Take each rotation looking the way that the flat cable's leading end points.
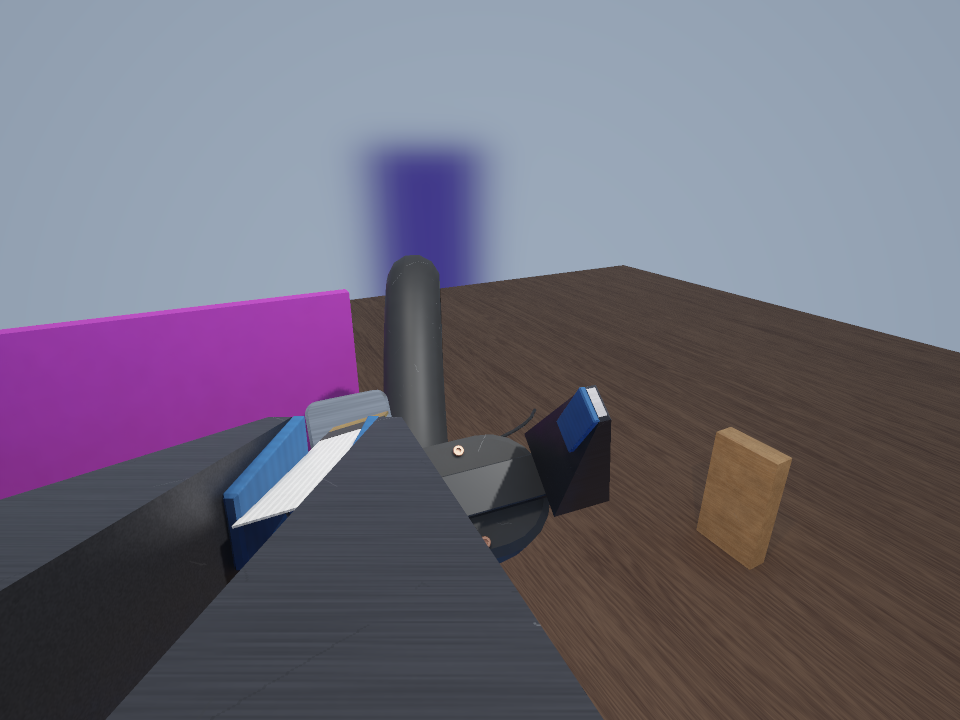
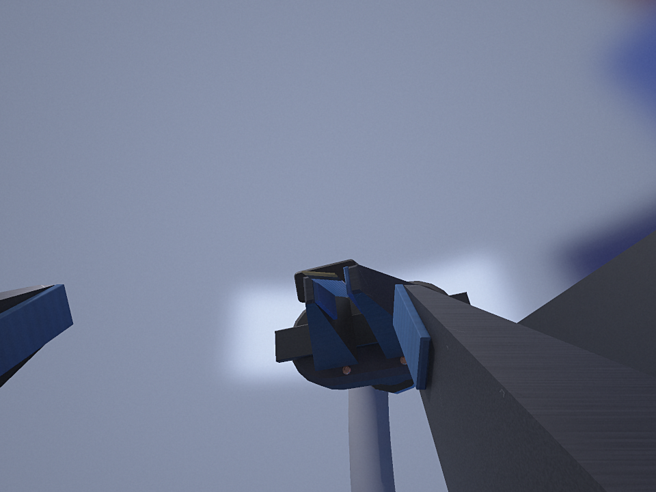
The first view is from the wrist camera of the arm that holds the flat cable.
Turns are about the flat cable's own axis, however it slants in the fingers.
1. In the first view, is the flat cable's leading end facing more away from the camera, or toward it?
Away
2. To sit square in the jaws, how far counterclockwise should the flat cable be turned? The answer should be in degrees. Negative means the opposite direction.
-17
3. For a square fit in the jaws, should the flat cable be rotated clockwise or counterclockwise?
Clockwise
